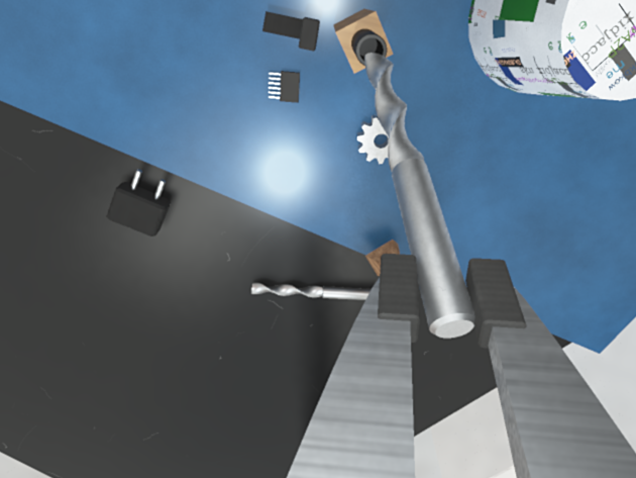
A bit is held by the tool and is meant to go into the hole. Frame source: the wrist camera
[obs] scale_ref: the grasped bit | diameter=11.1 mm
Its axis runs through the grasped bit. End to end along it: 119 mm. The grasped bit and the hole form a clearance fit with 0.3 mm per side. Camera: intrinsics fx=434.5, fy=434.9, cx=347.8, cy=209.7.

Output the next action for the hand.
Swing the bit's tail end 4 deg left and 23 deg up in the image, pivoting on its leading end. Shift the bit 1 mm right. Then slide it straight in.

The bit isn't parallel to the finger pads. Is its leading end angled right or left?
left
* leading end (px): (377, 59)
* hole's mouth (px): (371, 50)
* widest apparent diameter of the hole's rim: 26 px
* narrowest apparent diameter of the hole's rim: 24 px
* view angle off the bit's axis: 31 deg
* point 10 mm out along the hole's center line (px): (373, 53)
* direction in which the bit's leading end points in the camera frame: [-0.11, -0.75, 0.66]
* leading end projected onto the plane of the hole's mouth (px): (369, 50)
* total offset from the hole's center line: 1 mm
